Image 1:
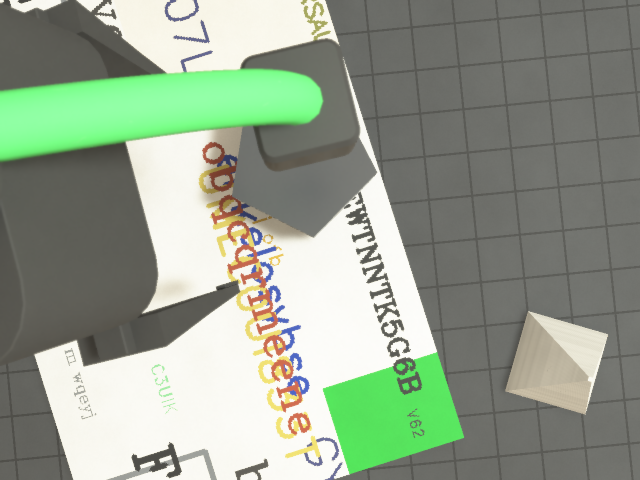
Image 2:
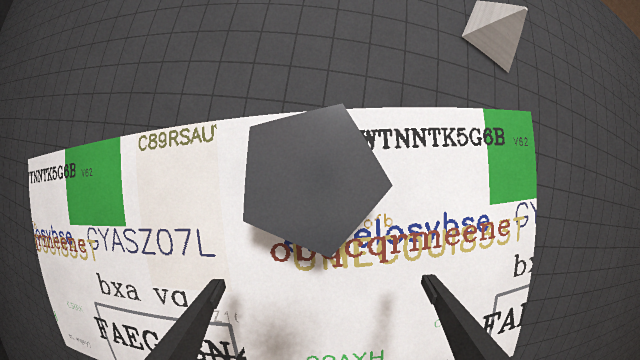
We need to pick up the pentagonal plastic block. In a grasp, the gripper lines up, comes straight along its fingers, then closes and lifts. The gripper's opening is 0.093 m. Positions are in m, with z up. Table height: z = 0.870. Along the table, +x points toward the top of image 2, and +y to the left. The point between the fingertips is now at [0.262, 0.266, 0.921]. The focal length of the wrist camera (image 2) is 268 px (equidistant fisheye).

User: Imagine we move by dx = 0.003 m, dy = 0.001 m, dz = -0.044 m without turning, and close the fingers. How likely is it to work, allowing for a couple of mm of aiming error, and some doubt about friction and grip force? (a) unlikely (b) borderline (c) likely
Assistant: a

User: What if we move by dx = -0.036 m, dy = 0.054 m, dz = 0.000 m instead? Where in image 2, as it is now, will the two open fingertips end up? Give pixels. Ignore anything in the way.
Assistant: [149, 327] and [308, 346]

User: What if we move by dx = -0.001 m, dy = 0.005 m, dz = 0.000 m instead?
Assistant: [216, 284] and [411, 281]

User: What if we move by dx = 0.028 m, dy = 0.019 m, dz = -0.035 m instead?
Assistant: [212, 213] and [371, 211]

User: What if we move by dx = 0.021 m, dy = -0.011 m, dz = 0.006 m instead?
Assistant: [241, 245] and [451, 237]

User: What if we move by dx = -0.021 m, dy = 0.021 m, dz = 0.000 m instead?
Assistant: [193, 315] and [375, 320]

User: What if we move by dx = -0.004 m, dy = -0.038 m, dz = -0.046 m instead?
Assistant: [309, 263] and [448, 254]
